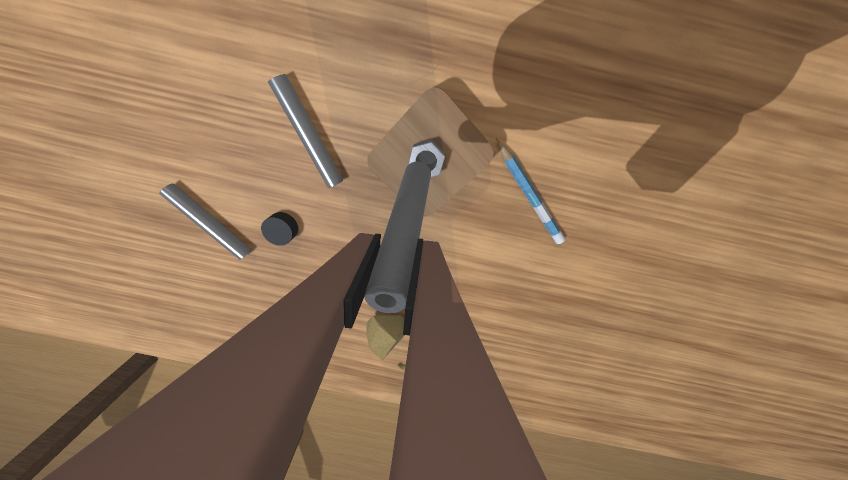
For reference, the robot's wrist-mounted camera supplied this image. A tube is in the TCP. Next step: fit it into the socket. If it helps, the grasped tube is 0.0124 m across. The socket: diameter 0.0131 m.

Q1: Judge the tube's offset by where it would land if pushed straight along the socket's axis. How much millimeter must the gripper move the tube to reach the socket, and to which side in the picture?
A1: 1.4 mm to the right
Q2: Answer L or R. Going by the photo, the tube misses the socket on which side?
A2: L
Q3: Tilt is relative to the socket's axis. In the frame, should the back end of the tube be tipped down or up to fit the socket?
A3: up
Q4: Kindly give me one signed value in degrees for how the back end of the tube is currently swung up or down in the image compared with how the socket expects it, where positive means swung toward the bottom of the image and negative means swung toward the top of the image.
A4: +13.9°
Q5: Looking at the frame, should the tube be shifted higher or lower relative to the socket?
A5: Lower
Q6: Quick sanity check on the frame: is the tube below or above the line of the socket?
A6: Above
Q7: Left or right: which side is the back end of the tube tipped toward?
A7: Left
